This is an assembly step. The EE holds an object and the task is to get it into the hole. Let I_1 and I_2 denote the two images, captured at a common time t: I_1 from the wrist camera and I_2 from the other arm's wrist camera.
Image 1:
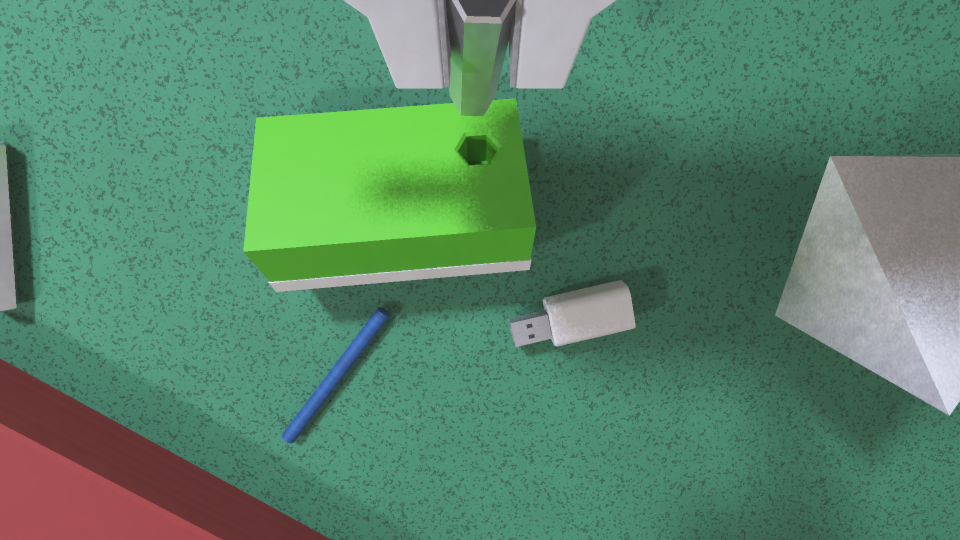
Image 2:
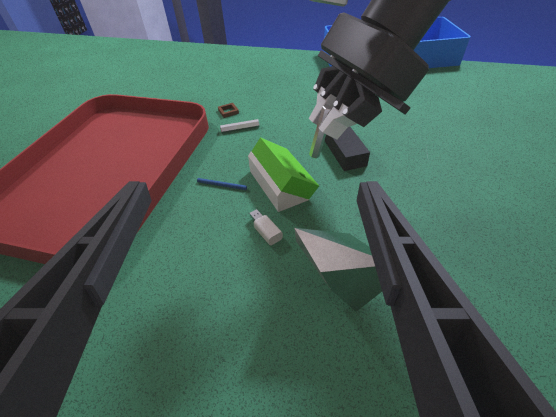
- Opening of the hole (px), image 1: (478, 147)
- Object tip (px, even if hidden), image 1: (472, 96)
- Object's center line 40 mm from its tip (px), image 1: (480, 16)
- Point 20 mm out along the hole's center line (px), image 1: (477, 91)
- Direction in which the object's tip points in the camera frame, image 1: [-0.04, -0.02, 1.00]
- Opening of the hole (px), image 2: (303, 175)
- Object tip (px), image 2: (314, 156)
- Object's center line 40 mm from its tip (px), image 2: (325, 116)
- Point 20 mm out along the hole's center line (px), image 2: (315, 158)
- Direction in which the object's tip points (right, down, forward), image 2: [-0.18, 0.75, 0.64]
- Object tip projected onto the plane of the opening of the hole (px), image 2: (301, 173)
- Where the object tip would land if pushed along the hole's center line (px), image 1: (473, 155)
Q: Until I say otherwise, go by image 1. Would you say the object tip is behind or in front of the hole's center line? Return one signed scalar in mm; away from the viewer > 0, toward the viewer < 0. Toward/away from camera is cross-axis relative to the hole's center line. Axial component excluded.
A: -2.4
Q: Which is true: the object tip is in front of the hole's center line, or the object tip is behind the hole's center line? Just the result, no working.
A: In front
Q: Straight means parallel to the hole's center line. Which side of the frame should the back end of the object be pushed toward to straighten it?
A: Left
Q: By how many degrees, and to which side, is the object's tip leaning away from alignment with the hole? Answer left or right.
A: 2 degrees, left
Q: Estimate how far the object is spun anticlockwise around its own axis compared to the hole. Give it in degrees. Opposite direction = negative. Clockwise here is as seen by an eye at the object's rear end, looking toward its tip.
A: -5
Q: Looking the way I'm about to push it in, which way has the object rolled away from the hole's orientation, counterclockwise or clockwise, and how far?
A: Clockwise, 5°.
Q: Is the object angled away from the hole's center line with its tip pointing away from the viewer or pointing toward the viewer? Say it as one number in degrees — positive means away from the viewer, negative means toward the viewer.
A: 26
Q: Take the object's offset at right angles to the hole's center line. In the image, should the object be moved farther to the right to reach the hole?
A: Yes
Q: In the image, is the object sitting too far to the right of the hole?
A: No
